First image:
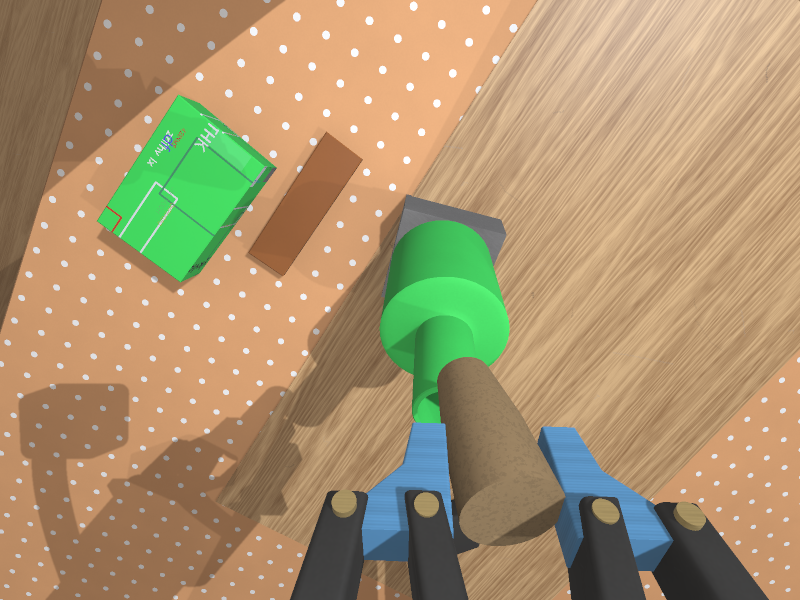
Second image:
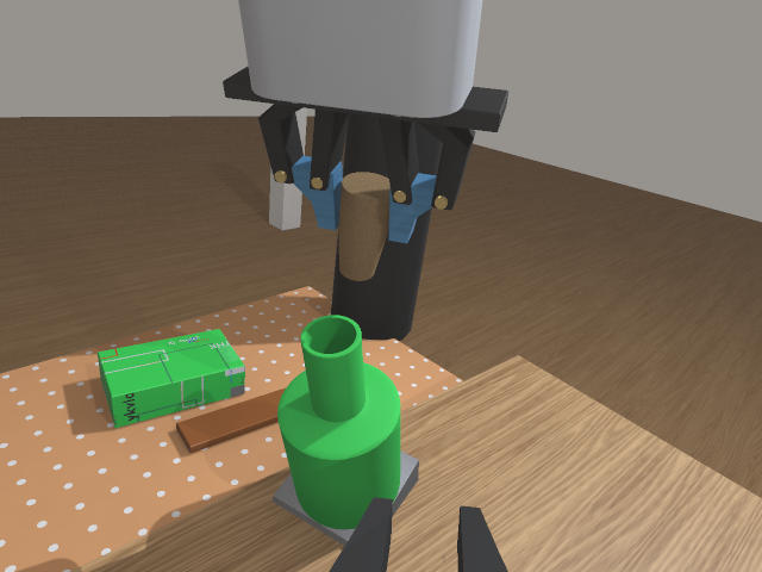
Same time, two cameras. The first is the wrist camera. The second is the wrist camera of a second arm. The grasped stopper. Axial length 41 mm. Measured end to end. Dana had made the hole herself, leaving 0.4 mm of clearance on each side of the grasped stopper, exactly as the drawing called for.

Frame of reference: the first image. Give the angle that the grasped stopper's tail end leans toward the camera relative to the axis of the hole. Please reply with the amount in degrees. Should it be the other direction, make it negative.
2
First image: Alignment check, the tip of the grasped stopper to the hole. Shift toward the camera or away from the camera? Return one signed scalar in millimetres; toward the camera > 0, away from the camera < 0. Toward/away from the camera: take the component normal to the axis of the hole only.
-27.7
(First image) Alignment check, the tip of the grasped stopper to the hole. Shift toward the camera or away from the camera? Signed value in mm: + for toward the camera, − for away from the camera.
-27.7
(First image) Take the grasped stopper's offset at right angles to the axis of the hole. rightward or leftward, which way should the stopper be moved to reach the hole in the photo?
leftward
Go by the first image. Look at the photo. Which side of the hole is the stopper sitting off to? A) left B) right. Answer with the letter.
B
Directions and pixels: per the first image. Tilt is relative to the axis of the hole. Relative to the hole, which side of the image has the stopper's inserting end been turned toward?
Left
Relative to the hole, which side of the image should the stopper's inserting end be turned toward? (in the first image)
Right
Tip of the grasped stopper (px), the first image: (463, 378)
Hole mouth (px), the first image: (447, 412)
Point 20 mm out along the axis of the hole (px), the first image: (450, 462)
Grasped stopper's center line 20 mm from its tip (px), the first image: (483, 432)
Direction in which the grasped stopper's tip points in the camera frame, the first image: [-0.10, -0.47, 0.88]
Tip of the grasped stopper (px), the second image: (357, 269)
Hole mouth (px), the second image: (330, 335)
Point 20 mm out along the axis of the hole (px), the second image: (326, 298)
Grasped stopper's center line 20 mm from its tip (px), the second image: (362, 231)
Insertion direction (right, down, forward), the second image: [0.02, 0.77, 0.64]
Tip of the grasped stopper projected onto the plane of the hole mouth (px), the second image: (358, 293)
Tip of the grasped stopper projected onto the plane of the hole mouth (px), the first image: (460, 349)
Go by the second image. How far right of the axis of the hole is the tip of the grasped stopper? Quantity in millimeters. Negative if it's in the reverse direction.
13.4
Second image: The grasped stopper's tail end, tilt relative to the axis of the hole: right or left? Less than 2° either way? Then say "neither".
Right
